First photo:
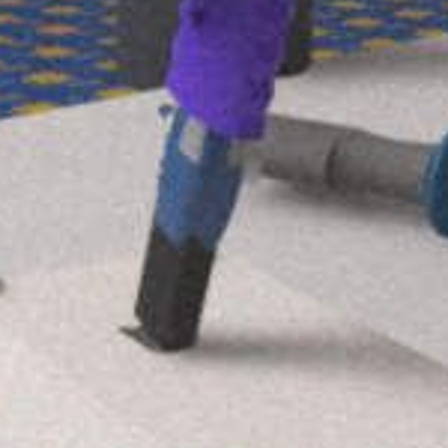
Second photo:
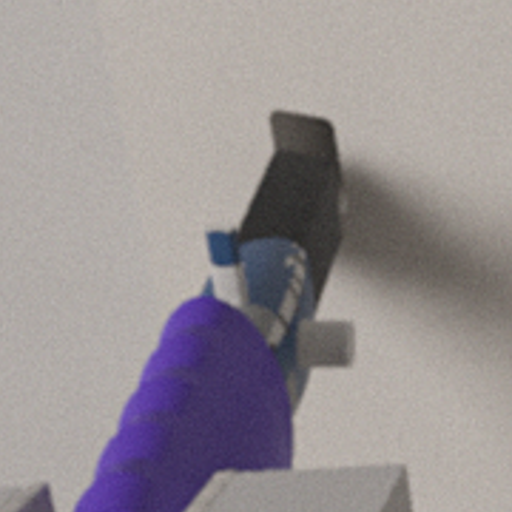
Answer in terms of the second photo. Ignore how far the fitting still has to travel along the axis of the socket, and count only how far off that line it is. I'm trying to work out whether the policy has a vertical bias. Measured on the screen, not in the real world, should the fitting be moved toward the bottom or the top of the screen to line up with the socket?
Top
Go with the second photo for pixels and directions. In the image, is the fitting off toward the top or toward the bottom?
Bottom
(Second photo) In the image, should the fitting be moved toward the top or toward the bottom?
Top
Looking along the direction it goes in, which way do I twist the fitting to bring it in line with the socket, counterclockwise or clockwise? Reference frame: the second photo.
Twist it 6° counterclockwise.
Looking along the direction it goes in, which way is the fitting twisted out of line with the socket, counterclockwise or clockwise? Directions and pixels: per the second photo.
It's twisted 6° clockwise out of line.
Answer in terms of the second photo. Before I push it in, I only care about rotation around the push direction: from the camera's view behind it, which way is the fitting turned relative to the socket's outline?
Clockwise
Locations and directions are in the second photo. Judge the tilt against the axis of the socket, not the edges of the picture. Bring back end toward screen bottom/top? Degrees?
Toward screen top, 13°
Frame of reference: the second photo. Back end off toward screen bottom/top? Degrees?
Toward screen bottom, 13°
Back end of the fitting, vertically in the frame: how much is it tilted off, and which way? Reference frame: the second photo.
13°, down
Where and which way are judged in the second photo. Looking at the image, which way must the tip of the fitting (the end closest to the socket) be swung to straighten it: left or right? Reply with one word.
right
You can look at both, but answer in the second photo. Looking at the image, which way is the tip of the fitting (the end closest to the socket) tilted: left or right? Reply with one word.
left
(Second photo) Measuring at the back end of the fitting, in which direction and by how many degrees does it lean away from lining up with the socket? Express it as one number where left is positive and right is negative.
-4°
